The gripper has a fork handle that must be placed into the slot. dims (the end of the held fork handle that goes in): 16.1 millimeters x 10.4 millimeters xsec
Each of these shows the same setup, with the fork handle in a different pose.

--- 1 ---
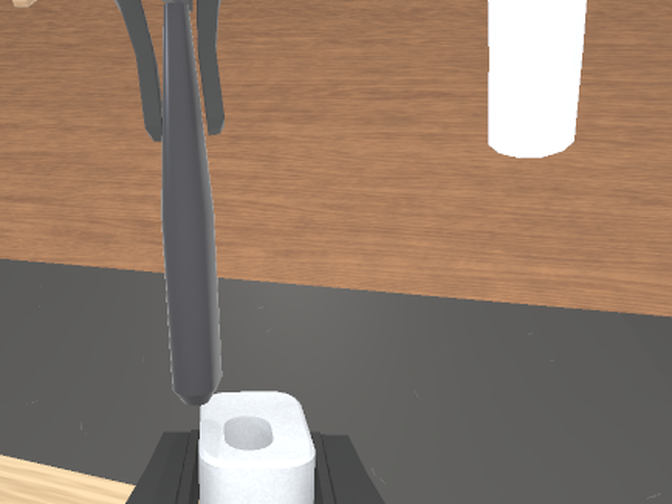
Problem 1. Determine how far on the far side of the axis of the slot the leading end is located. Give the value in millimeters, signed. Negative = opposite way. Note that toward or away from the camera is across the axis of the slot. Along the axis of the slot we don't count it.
6.2
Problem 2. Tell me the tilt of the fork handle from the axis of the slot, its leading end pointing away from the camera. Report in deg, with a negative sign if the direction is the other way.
0
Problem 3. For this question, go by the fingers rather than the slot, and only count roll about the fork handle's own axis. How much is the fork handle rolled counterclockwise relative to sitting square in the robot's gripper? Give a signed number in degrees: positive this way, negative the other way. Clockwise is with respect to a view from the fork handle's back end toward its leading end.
-16
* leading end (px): (198, 397)
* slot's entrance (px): (248, 432)

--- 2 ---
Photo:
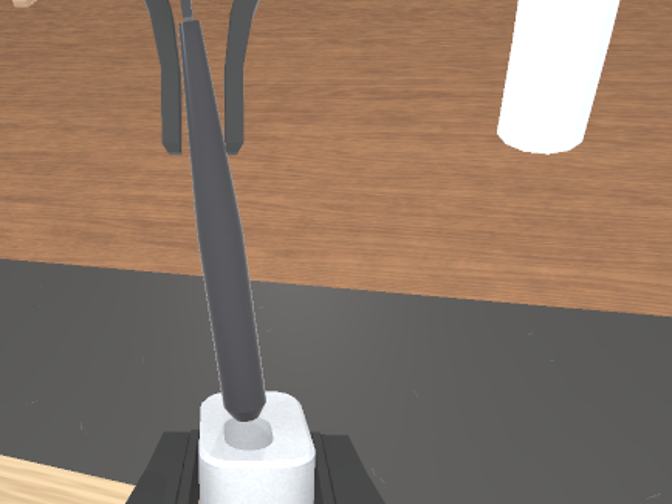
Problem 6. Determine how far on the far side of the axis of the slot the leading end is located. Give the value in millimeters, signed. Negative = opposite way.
4.8
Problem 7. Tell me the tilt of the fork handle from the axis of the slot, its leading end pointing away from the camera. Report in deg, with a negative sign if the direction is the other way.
1
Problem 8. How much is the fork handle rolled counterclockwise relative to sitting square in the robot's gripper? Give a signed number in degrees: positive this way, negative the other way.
0
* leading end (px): (246, 412)
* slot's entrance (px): (248, 432)

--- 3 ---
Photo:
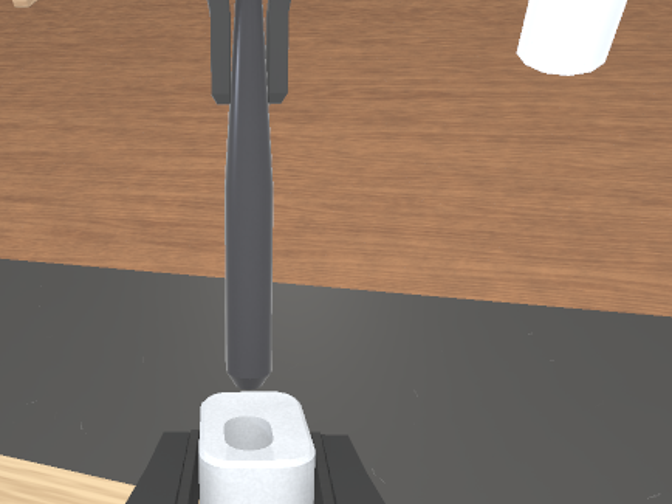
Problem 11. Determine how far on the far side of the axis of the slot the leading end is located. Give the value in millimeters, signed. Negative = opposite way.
0.0
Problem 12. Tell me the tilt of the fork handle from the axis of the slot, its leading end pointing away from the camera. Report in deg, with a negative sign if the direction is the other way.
0
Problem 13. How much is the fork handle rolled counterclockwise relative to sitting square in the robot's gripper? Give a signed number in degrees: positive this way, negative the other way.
0
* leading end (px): (248, 381)
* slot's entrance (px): (248, 432)

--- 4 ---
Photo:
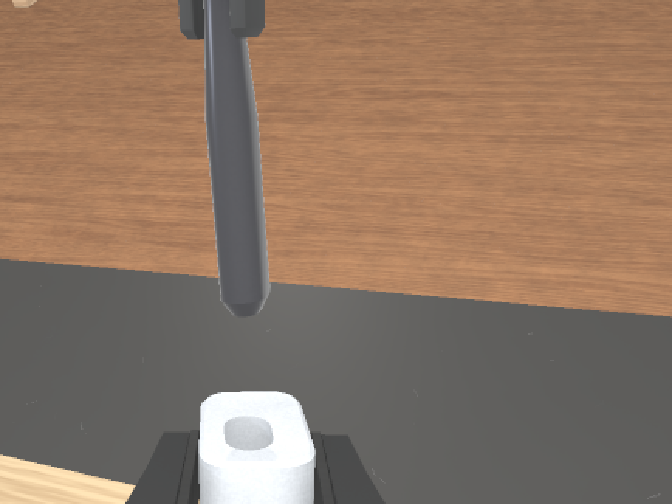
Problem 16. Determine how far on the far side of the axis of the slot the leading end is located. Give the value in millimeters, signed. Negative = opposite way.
7.2
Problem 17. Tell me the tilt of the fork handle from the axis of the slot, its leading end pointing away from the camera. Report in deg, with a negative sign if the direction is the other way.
-1
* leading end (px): (247, 311)
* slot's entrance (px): (248, 432)

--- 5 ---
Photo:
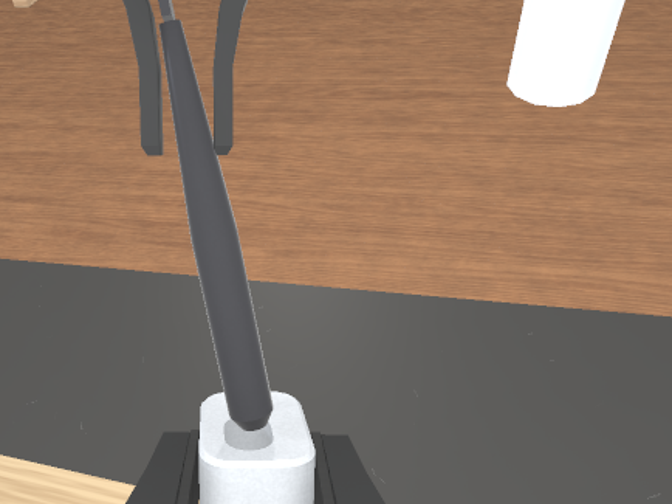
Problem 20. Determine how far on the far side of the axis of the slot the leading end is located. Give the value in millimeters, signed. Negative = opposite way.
-1.0
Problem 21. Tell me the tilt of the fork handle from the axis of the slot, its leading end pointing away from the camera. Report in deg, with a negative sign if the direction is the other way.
-1
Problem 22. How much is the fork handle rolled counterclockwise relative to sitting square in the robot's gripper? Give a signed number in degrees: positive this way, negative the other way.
0
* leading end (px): (253, 421)
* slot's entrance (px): (248, 432)

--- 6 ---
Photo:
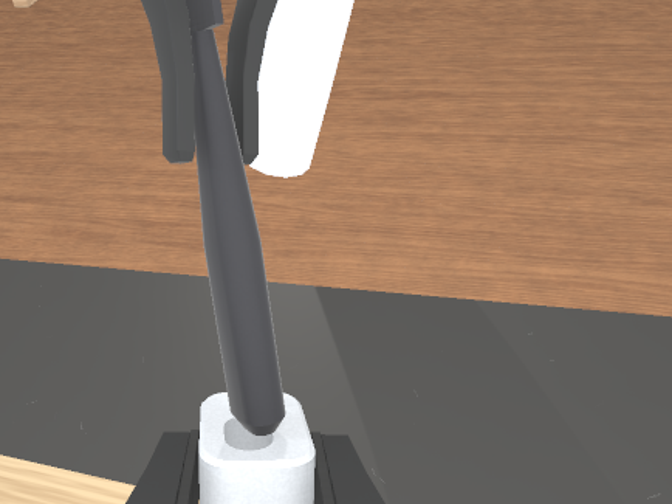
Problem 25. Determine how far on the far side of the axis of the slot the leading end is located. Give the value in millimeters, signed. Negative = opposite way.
1.4
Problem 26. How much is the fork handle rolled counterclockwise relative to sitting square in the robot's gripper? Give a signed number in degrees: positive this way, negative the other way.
0
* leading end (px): (259, 426)
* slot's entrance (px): (248, 432)

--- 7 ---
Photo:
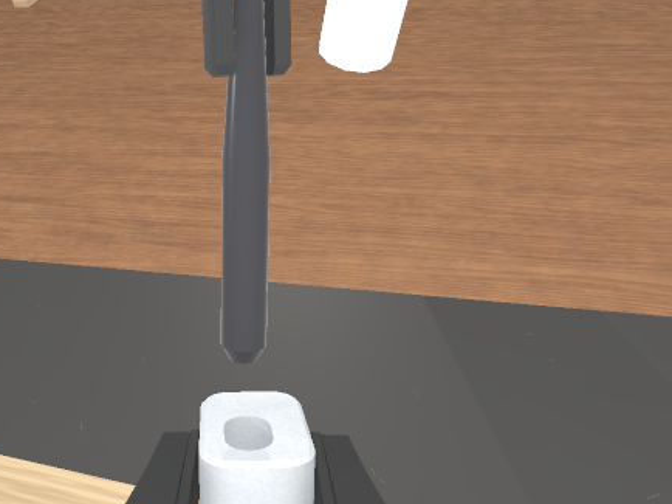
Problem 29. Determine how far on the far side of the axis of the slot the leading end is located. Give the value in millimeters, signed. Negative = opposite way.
1.2
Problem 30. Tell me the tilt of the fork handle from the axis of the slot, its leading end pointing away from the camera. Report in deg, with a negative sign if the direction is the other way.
0
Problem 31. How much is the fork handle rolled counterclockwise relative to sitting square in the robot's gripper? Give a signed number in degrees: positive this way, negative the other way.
-22
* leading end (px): (243, 355)
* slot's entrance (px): (248, 432)

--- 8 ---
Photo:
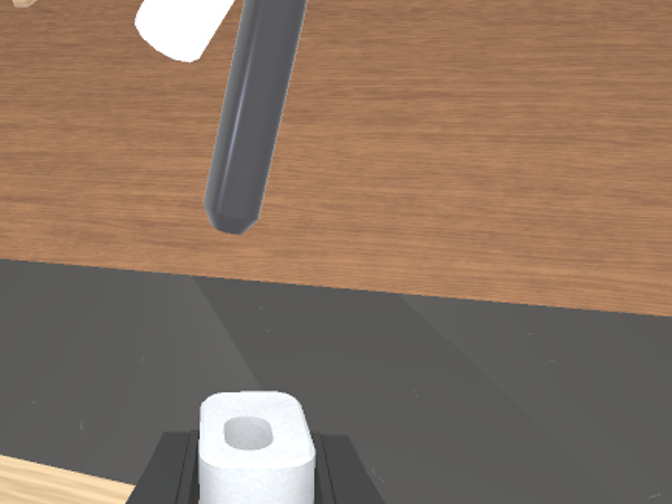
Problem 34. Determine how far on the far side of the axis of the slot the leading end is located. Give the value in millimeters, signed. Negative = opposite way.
-6.1
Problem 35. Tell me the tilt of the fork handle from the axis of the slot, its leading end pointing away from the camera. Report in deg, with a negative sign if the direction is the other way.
1
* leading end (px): (226, 228)
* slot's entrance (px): (248, 432)
